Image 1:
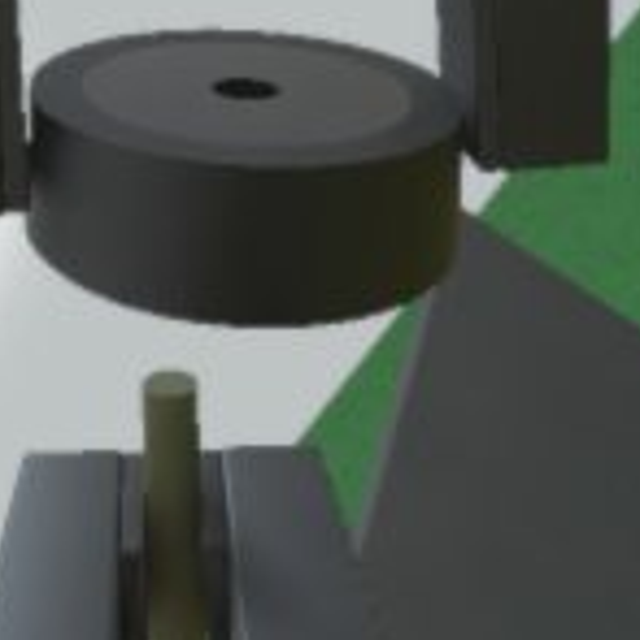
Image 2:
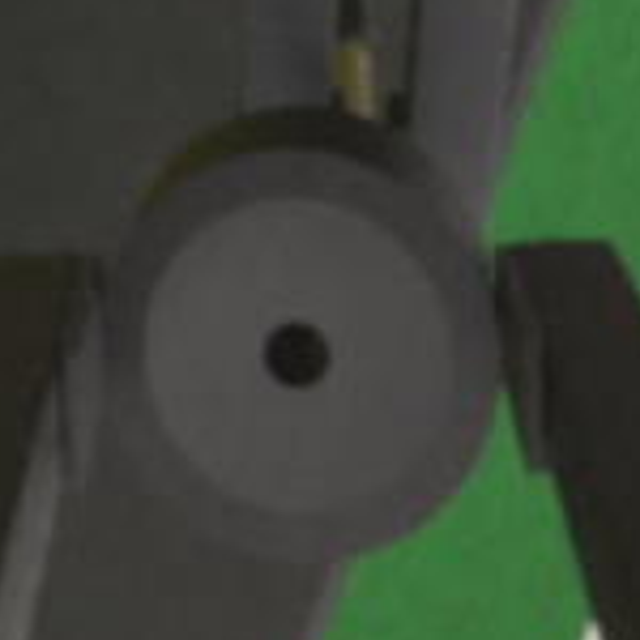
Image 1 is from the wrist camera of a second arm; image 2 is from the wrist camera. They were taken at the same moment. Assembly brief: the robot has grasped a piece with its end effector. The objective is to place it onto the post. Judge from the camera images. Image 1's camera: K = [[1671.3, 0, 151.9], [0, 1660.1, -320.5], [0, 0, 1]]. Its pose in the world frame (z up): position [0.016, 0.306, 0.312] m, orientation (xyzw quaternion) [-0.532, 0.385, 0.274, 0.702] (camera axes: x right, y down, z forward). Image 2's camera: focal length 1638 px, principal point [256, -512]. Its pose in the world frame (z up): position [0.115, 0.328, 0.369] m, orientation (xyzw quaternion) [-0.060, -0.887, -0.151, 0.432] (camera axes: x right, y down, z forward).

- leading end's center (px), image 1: [239, 236]
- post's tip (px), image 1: [169, 382]
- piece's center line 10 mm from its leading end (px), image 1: [244, 114]
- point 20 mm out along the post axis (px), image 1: [163, 146]
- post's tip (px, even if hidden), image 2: [363, 268]
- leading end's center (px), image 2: [306, 290]
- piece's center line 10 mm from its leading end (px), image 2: [298, 343]
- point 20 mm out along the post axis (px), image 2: [370, 372]
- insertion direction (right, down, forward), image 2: [0.03, 0.02, 1.00]
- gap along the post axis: 14 mm
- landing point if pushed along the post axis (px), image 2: [307, 225]
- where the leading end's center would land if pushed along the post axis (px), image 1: [243, 402]

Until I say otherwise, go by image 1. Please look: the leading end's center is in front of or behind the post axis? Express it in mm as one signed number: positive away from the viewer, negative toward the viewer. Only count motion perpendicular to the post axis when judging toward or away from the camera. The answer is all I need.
-4

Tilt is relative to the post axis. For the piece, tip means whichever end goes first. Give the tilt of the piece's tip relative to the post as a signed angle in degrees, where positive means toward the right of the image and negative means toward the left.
-3.8°

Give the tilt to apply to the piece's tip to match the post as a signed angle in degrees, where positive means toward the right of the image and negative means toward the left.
+3.8°

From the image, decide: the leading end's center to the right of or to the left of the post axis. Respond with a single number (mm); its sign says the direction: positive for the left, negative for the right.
-6

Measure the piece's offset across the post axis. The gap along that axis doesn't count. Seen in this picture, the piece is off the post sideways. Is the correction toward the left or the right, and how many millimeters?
Toward the left, 6 mm
